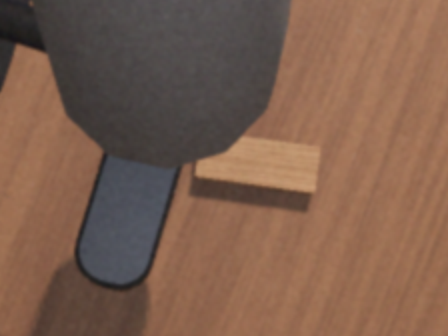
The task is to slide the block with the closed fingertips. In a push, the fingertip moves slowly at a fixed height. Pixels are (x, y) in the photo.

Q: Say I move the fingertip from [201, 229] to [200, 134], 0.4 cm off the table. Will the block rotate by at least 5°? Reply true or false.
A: true

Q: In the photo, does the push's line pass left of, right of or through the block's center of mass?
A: Left of it

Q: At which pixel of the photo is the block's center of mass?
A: [256, 163]
